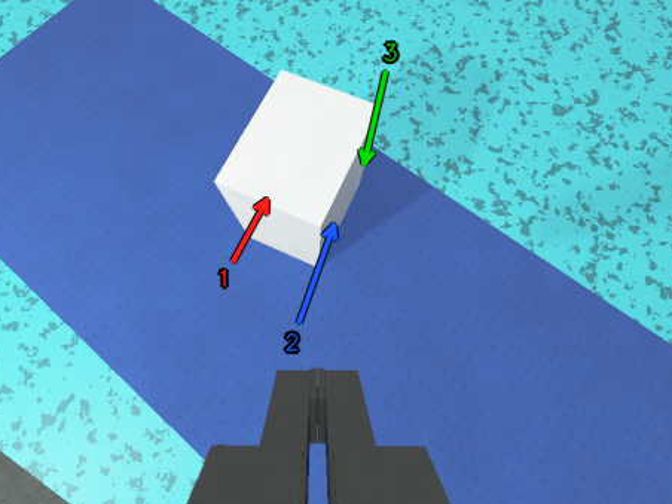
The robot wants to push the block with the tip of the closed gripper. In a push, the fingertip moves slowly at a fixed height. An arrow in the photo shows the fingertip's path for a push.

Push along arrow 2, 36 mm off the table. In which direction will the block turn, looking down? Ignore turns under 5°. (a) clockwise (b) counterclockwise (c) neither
b
